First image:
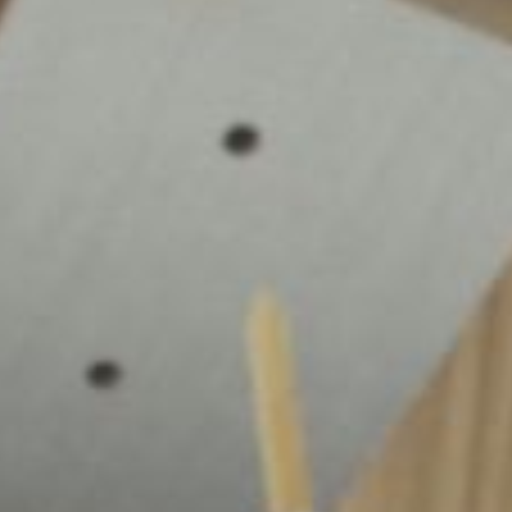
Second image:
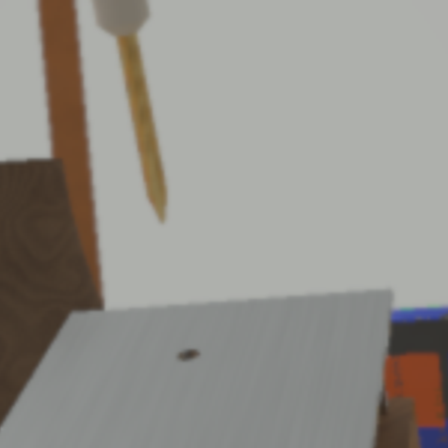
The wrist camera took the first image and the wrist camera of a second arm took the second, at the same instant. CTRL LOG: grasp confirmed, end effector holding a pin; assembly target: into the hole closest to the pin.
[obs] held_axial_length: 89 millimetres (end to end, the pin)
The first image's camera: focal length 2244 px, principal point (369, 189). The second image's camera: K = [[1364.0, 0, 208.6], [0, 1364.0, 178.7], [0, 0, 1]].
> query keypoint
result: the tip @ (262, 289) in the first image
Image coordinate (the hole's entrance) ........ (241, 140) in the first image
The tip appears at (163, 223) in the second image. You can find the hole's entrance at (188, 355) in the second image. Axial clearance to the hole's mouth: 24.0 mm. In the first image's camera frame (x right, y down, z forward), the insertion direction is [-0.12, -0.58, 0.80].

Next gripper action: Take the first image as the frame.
It's lined up and straight, so push it straight in.
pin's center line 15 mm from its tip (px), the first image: (277, 398)
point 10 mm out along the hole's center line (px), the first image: (249, 199)
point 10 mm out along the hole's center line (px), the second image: (177, 301)
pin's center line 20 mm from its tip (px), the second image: (140, 106)
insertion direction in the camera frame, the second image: [0.17, 0.93, 0.33]
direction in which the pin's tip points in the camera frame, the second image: [0.17, 0.93, 0.33]
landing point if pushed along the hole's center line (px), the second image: (188, 354)
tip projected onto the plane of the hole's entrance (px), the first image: (242, 140)
